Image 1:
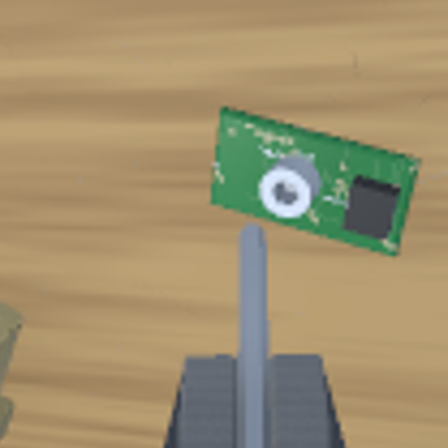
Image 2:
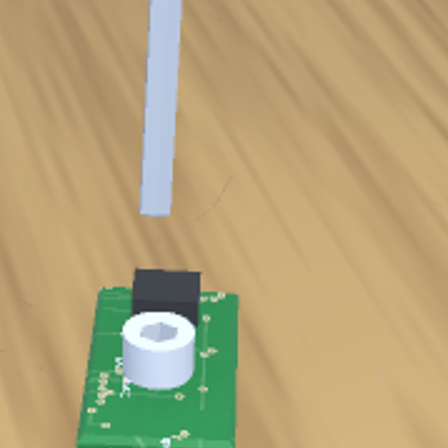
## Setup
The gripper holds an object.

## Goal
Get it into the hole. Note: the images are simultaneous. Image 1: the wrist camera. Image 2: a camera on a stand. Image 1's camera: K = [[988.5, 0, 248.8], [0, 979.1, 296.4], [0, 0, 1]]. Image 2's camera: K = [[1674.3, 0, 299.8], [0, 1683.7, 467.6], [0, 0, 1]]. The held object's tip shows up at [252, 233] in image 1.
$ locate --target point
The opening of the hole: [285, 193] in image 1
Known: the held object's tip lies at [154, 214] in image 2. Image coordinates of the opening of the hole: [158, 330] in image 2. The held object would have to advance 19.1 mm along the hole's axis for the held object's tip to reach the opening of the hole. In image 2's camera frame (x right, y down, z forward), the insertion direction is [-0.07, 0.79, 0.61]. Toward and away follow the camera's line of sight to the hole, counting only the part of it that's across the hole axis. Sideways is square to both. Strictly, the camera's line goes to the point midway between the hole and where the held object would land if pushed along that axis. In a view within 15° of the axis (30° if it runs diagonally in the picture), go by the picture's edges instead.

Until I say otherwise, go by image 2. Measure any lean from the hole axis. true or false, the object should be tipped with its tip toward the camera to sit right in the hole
false

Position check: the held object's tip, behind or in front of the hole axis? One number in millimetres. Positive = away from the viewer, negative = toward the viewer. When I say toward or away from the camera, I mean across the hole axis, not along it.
0

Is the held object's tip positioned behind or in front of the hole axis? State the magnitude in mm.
0 mm

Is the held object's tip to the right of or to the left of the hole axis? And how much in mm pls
1 mm left

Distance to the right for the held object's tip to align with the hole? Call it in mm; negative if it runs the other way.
1

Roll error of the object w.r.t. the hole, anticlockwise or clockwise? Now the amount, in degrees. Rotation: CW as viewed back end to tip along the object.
Unclear from this view: somewhere between 19.0° clockwise and 14.0° anticlockwise. I'd look again from closer, or from another side.

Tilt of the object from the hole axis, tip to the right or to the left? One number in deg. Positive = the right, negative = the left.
-1.7

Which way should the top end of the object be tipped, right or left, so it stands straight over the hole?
It should be tipped left.
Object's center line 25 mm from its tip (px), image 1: [253, 316]
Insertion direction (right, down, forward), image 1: [0.35, -0.51, 0.79]
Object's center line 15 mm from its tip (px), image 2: [160, 105]
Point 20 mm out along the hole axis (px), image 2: [161, 209]
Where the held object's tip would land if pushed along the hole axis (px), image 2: [152, 330]
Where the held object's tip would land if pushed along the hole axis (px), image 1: [286, 189]
